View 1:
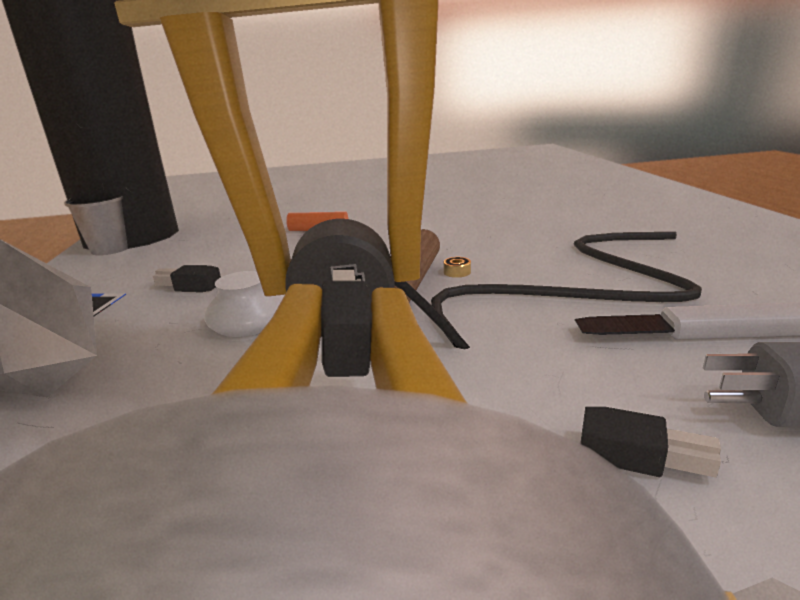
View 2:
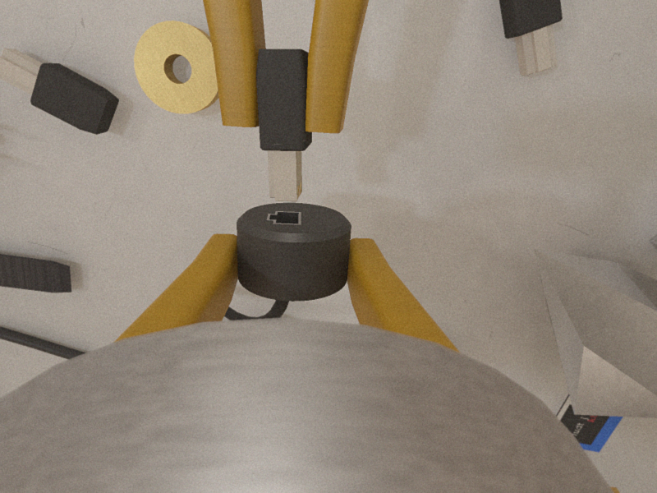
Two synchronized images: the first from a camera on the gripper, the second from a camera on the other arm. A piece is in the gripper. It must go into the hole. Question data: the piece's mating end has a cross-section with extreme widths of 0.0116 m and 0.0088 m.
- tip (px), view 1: (343, 286)
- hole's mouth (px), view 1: (346, 283)
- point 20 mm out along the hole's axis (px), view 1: (344, 310)
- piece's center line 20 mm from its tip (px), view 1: (345, 314)
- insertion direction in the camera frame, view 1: [-0.07, -0.43, 0.90]
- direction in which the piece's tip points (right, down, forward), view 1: [-0.12, -0.43, 0.90]
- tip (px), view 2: (289, 196)
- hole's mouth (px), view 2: (287, 217)
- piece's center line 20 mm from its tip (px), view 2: (287, 129)
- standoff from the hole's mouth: 7.6 mm
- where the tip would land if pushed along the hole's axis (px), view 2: (288, 220)
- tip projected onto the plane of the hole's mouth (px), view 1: (344, 277)
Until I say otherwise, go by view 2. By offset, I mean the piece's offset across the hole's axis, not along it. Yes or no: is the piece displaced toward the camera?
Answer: Yes
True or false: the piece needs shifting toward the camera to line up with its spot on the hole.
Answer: False
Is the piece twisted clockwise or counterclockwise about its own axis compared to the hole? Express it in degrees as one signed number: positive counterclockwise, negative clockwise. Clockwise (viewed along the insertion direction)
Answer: -8
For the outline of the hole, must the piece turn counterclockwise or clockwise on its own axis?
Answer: counterclockwise
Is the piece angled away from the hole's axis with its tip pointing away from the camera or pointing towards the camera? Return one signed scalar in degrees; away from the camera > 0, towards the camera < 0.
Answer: 0
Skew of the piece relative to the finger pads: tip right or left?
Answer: right
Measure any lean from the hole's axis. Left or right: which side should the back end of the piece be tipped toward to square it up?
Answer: Right
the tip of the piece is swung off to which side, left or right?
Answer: right
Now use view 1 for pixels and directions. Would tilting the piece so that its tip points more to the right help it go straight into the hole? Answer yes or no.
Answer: yes
